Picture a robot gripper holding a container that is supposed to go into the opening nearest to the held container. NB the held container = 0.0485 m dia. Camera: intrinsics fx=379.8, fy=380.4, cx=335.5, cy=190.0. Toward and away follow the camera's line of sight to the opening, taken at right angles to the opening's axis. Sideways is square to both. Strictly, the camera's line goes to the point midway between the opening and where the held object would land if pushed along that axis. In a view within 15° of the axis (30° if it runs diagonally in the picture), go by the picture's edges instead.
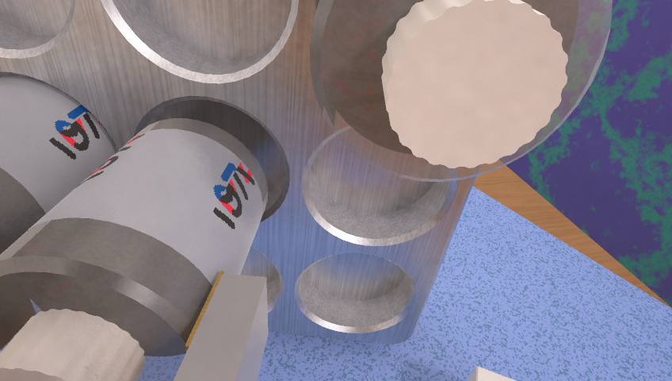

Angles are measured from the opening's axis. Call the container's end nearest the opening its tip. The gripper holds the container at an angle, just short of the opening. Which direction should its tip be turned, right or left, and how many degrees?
Left, 2 degrees

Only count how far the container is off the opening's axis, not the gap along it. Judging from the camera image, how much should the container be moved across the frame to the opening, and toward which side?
1.8 mm toward the right

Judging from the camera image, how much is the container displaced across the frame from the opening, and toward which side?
1.8 mm toward the left

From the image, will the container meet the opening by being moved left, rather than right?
No

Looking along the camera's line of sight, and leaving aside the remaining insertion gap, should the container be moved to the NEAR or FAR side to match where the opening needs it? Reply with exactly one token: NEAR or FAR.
NEAR

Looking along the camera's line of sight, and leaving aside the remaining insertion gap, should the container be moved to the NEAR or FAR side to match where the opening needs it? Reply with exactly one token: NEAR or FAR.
NEAR
